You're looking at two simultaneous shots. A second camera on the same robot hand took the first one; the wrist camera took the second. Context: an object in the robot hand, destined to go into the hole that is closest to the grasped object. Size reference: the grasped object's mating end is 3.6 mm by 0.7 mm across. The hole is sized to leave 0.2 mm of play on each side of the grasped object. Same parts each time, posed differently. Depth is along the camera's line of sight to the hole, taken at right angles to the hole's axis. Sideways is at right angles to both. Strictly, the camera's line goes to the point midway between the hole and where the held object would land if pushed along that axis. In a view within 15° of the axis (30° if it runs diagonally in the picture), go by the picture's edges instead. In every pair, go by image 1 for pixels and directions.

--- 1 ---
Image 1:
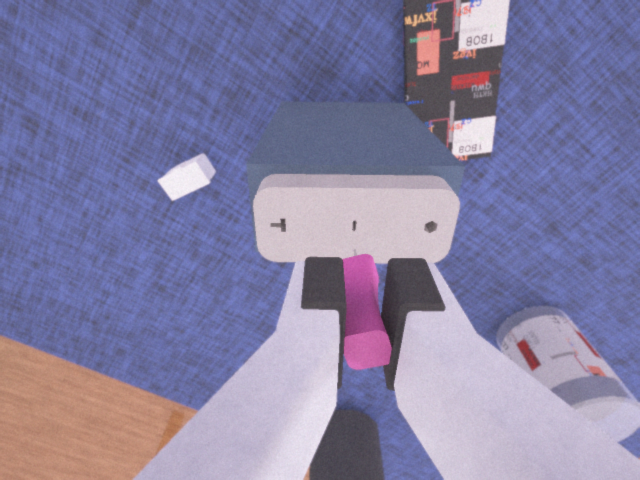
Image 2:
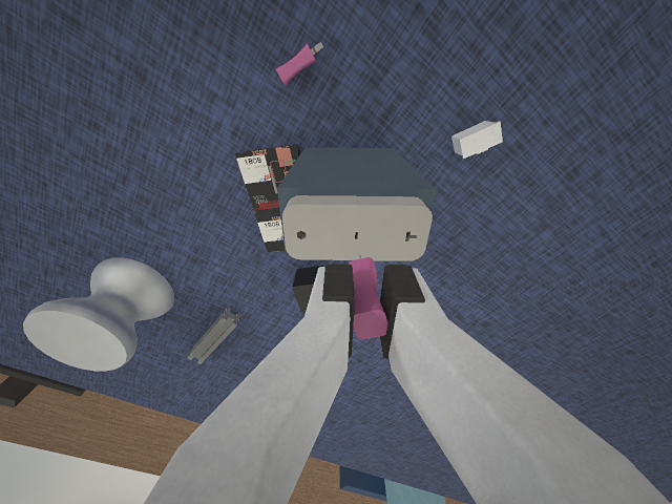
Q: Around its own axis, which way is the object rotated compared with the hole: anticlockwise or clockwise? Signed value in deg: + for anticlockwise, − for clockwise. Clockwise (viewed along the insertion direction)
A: 17

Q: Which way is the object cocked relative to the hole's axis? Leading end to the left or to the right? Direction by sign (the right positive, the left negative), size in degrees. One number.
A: 0

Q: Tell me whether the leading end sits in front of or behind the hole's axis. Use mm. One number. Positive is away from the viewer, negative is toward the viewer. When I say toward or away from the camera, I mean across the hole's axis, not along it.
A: -0.9

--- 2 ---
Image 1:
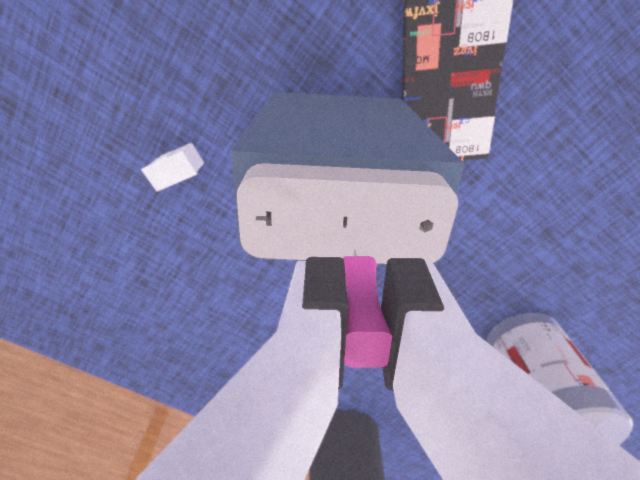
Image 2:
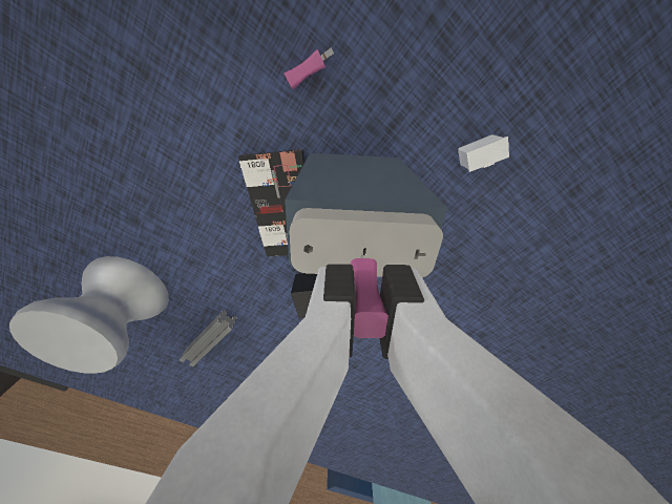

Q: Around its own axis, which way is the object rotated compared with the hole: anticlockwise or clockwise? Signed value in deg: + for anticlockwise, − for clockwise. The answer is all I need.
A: 2

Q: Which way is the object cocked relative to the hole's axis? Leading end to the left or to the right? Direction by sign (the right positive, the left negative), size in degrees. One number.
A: 0

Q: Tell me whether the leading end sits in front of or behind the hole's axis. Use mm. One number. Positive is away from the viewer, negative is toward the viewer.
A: 4.6

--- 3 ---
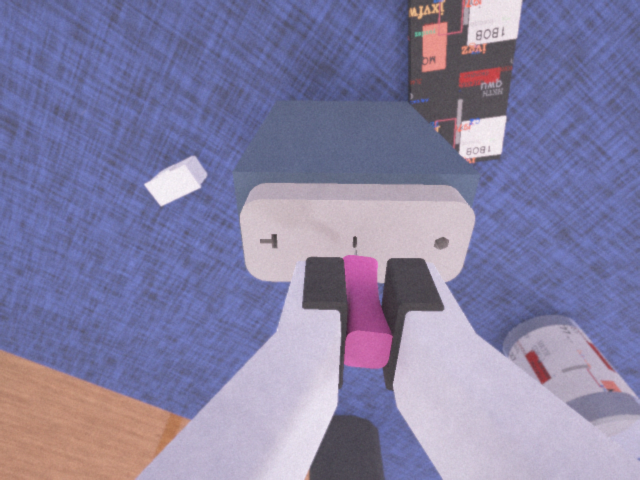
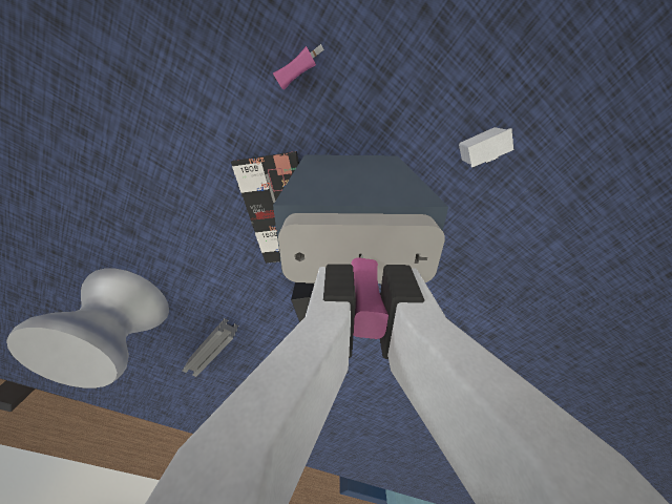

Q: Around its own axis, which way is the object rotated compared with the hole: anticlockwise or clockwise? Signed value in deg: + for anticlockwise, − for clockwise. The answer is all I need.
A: -8

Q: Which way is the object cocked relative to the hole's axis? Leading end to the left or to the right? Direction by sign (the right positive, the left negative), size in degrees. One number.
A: 0

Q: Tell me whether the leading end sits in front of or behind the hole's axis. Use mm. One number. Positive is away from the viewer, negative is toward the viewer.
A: 2.0

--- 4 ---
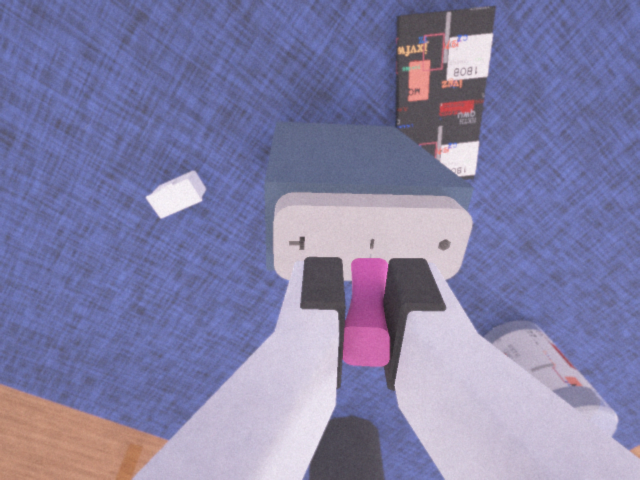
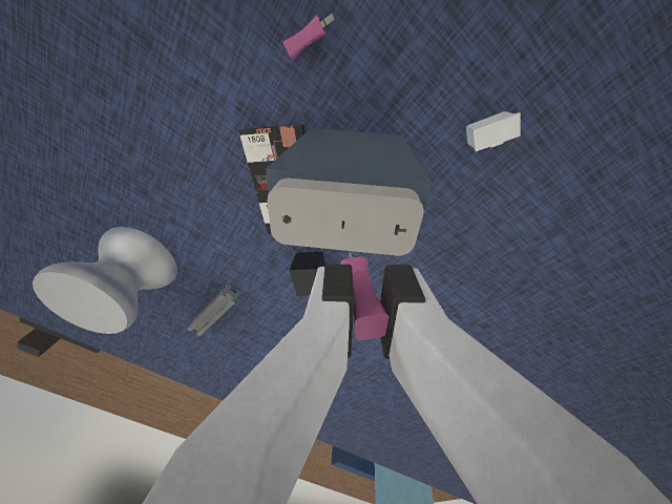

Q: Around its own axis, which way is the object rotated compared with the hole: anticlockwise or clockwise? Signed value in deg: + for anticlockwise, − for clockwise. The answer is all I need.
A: 8

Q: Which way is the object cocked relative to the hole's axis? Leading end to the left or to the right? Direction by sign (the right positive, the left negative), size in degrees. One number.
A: 12

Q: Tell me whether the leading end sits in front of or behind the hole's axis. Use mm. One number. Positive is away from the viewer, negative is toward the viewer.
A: -5.8

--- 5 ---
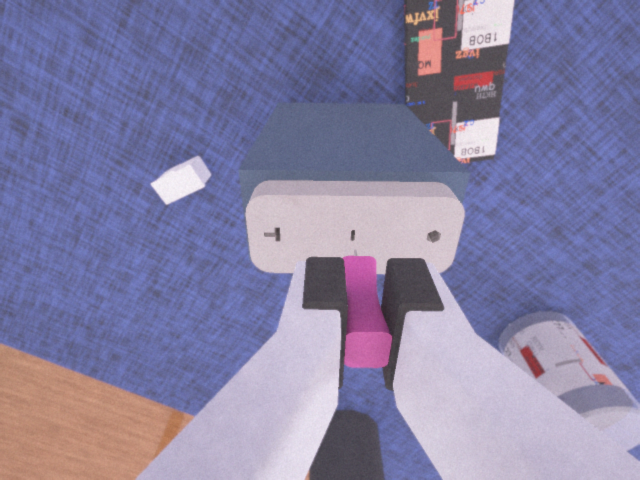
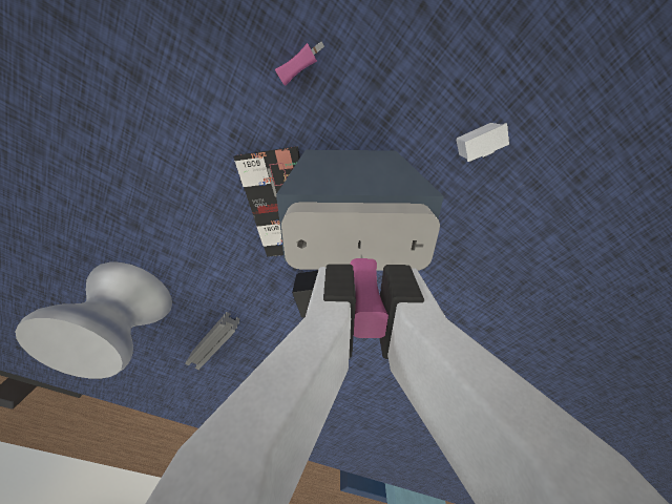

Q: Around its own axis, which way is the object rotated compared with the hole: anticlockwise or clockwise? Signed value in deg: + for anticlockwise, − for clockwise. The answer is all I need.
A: 0

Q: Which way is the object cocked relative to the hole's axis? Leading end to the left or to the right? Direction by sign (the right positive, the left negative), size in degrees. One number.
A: 0

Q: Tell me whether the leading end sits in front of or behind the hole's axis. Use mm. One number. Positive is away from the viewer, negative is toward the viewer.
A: 0.0
